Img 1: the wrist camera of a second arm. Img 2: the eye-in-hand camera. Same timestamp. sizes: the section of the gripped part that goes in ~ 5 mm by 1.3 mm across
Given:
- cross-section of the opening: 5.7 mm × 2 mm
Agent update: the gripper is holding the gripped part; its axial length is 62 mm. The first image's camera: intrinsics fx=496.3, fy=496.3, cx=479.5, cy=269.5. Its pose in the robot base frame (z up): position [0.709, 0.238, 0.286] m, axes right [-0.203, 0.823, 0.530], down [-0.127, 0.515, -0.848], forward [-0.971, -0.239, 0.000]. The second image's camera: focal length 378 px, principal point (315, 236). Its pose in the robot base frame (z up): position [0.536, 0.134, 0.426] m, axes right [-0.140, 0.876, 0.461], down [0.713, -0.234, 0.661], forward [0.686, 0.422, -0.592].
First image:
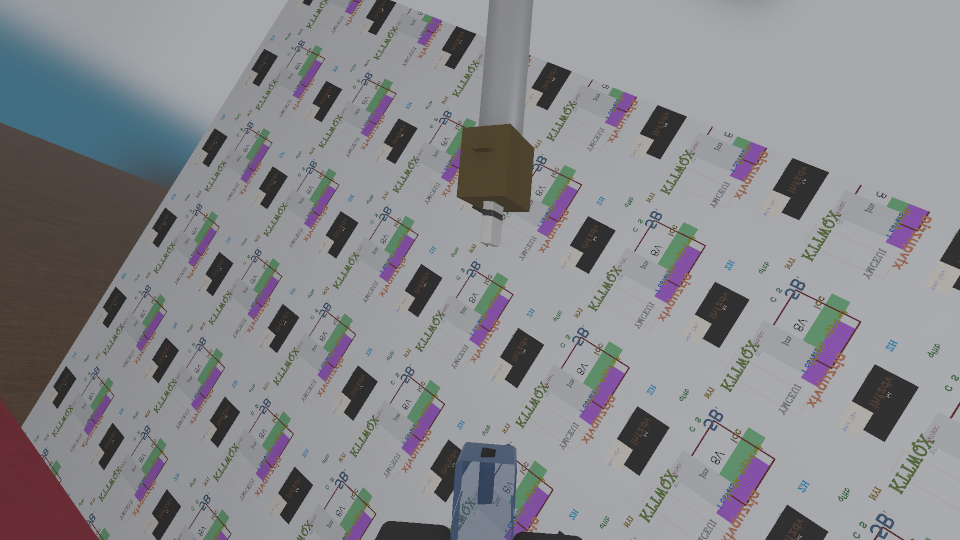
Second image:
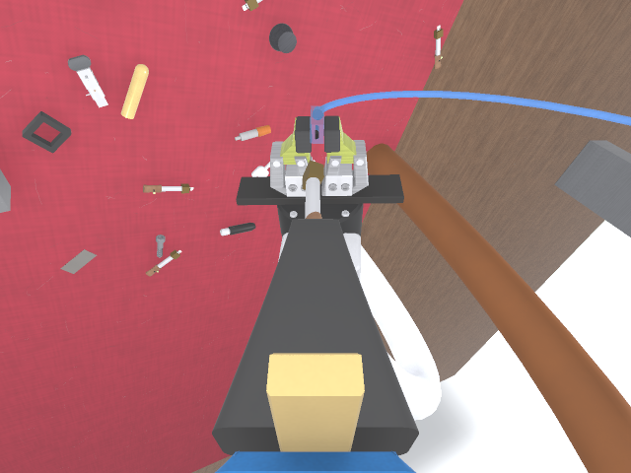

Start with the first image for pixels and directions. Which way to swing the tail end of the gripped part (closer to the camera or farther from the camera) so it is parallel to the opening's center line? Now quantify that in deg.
2° farther

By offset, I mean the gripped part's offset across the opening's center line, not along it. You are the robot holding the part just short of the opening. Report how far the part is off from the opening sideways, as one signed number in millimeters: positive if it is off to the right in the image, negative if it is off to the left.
-1.5 mm

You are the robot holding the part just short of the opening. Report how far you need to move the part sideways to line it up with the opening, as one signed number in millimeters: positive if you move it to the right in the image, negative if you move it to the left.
+1.5 mm

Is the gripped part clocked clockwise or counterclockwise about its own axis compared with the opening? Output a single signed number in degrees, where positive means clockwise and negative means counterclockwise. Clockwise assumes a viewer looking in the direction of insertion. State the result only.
21
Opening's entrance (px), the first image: (488, 452)
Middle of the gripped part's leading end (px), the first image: (491, 244)
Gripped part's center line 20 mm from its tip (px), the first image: (502, 110)
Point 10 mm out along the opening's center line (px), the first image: (493, 378)
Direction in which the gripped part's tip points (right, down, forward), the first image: [-0.08, 0.99, -0.07]
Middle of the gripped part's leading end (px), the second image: (313, 163)
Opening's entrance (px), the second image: (316, 134)
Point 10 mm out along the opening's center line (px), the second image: (316, 144)
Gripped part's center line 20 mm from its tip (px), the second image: (312, 188)
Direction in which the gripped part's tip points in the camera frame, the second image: [0.00, -0.72, 0.69]
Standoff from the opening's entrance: 28.9 mm
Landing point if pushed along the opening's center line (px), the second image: (314, 134)
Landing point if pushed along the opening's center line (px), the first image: (477, 451)
